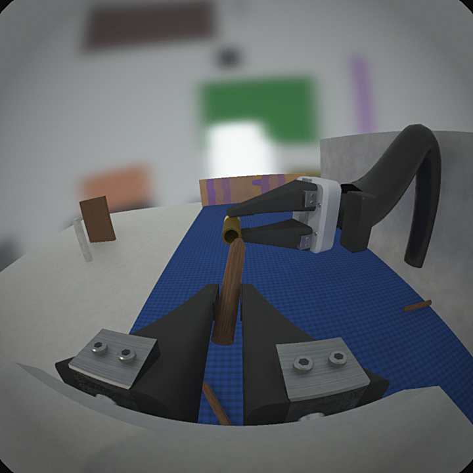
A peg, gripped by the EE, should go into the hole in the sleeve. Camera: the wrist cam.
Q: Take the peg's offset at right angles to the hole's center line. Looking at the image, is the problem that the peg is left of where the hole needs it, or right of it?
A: It's right of it.

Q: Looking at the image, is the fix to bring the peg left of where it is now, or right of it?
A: The fix is to bring it left.

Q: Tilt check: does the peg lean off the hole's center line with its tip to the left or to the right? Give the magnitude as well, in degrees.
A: right, 6°

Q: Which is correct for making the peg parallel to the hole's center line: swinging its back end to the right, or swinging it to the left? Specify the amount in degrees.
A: right, 6°

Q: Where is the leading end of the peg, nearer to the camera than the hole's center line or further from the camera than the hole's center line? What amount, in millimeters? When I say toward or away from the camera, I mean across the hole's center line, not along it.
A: nearer, 0.4 mm

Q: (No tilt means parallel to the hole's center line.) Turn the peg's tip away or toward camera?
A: away
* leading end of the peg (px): [238, 241]
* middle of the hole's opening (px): [231, 236]
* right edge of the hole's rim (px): [238, 236]
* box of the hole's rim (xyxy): [224, 229, 238, 243]
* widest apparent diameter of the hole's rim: 15 px
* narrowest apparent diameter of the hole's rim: 13 px
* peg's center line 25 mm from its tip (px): [235, 262]
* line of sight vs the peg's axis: 37°
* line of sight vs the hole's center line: 23°
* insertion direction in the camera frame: [0.00, -0.38, 0.92]
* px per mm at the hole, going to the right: 1.2
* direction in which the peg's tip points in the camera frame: [0.11, -0.58, 0.81]
